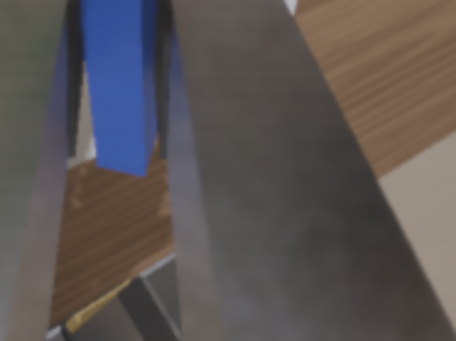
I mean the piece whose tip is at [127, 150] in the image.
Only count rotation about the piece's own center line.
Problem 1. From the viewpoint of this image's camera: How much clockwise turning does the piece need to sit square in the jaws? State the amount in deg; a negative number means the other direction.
-15
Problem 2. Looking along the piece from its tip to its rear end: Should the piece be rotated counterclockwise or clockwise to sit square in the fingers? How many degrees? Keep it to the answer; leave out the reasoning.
Clockwise, 15°
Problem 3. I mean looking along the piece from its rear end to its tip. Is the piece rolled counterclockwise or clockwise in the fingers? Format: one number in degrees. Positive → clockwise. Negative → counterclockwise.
15
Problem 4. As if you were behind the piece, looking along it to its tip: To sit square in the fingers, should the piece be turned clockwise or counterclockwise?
Counterclockwise
